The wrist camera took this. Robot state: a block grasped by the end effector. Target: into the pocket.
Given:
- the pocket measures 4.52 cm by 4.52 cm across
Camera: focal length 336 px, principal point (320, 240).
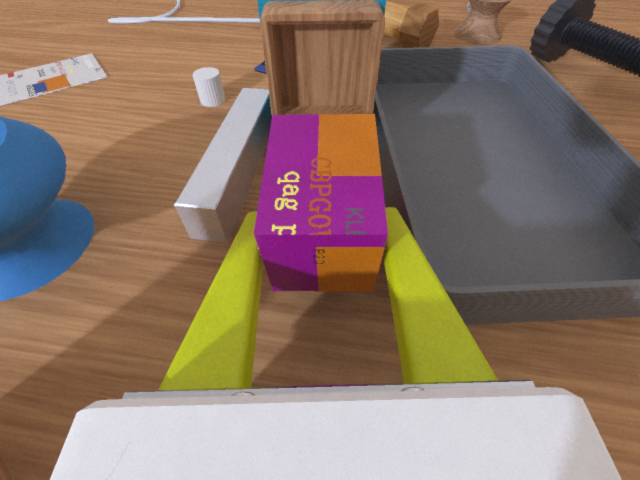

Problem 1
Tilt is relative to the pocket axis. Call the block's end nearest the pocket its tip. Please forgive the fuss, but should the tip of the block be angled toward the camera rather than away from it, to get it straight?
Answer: No
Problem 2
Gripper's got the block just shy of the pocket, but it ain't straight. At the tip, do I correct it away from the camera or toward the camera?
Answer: Away
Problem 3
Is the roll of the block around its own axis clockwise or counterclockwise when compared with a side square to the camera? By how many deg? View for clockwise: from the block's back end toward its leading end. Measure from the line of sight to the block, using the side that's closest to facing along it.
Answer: 1.8 degrees counterclockwise
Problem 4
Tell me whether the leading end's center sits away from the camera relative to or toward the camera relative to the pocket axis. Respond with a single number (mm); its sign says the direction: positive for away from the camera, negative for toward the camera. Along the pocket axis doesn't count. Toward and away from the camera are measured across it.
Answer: 10.8
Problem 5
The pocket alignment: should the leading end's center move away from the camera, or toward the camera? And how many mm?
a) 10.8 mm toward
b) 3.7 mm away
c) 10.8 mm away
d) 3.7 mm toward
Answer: a
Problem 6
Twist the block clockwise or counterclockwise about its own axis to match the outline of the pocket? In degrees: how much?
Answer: 1.3 degrees clockwise
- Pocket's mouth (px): (322, 77)
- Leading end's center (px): (324, 153)
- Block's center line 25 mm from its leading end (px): (323, 197)
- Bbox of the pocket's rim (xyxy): [271, 25, 373, 119]
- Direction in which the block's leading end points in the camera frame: [0.02, -0.83, 0.55]
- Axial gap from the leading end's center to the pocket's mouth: 46.7 mm
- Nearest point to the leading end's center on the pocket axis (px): (325, 131)
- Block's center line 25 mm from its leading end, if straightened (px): (325, 193)
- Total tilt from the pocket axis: 5.6 degrees
